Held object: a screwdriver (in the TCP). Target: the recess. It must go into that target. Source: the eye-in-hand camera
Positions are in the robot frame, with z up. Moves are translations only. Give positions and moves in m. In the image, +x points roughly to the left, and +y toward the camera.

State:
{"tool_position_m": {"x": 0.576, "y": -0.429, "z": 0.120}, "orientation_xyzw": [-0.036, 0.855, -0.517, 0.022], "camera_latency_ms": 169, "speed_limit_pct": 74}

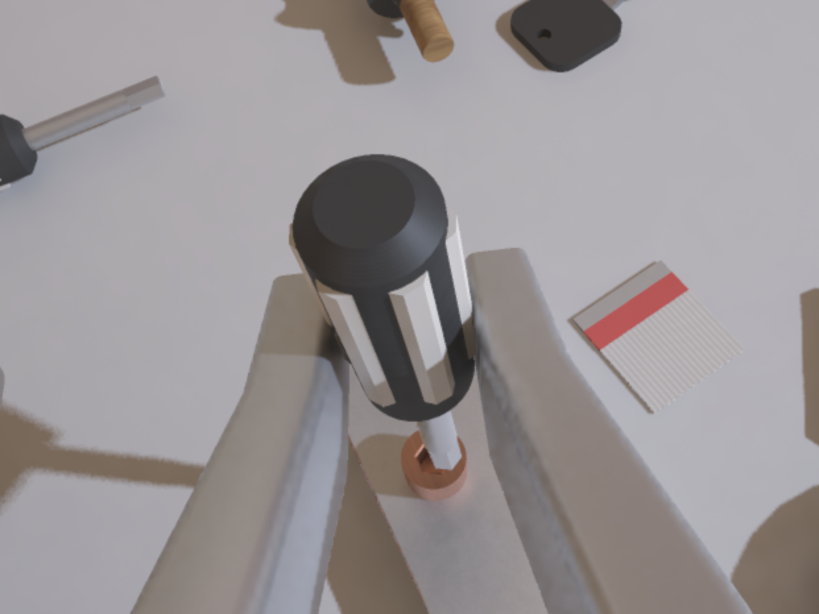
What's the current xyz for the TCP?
{"x": 0.576, "y": -0.429, "z": 0.120}

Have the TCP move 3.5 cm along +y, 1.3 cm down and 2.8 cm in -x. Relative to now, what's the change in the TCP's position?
{"x": -0.028, "y": 0.035, "z": -0.013}
